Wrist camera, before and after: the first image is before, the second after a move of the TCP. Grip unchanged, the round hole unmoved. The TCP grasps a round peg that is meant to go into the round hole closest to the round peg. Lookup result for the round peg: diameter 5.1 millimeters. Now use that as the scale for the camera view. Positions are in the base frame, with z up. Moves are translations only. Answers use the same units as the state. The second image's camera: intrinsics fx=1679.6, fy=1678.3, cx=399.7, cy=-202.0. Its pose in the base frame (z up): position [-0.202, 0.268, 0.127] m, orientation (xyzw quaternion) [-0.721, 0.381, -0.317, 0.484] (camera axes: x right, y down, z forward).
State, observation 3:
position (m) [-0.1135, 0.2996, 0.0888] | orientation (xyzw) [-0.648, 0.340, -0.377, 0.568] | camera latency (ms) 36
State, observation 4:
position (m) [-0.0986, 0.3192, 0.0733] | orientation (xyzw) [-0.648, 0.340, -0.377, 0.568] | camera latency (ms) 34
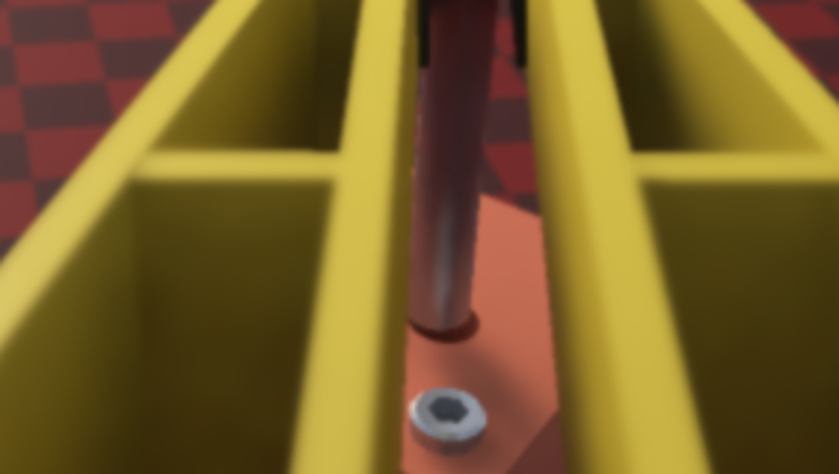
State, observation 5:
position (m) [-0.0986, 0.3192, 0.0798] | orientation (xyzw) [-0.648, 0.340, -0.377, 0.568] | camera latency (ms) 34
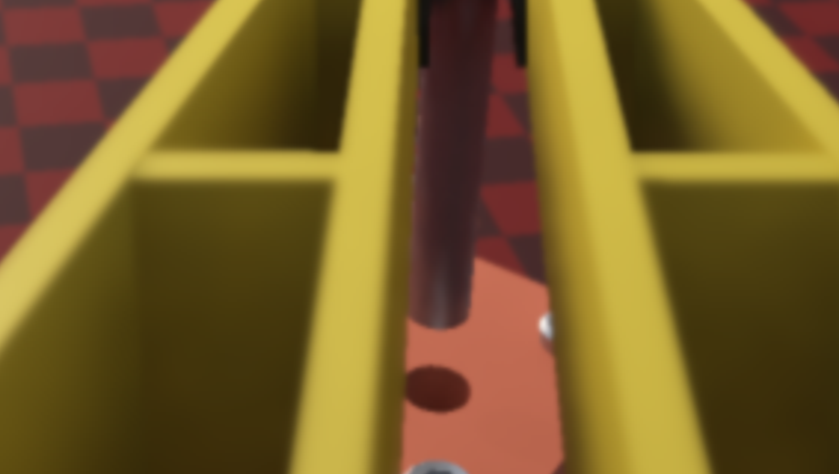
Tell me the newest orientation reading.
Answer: [-0.648, 0.340, -0.377, 0.568]
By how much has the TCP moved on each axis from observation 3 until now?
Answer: [0.0149, 0.0196, -0.0090]
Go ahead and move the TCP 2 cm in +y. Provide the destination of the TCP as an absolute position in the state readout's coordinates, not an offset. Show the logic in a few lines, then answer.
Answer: Now at [-0.0986, 0.3192, 0.0798]
Move by [0.0000, 0.0200, 0.0000]
x: -0.0986 + 0.0000 = -0.0986
y: 0.3192 + 0.0200 = 0.3392
z: 0.0798 + 0.0000 = 0.0798
=> [-0.0986, 0.3392, 0.0798]
